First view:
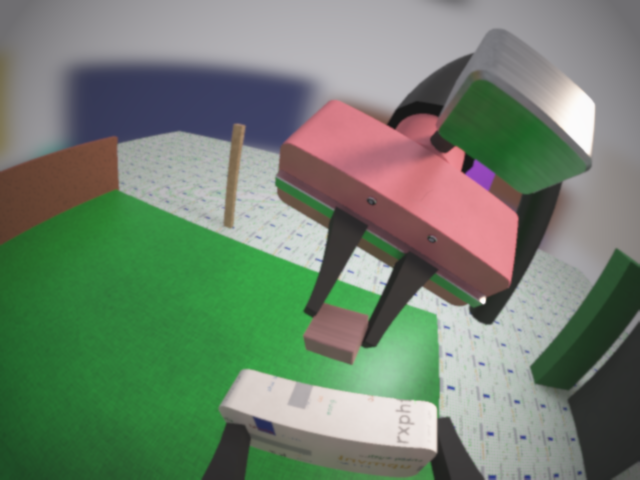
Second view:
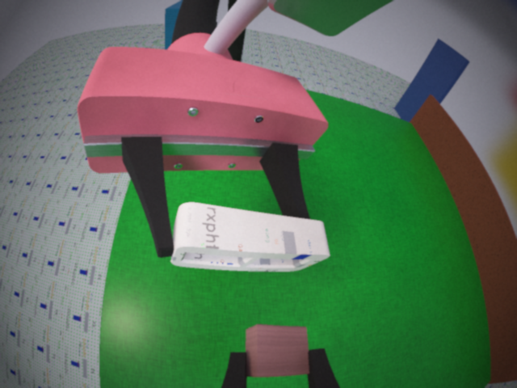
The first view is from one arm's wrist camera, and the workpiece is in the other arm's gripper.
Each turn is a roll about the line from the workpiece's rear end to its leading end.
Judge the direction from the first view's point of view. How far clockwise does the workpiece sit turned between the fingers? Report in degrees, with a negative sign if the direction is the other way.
-25.1
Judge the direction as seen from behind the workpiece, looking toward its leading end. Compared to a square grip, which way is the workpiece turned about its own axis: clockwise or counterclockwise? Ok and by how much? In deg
25.1° clockwise
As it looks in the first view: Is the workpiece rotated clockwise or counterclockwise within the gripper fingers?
counterclockwise
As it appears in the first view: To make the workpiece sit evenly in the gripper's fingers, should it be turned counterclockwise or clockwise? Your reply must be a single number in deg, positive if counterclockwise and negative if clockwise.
-25.1
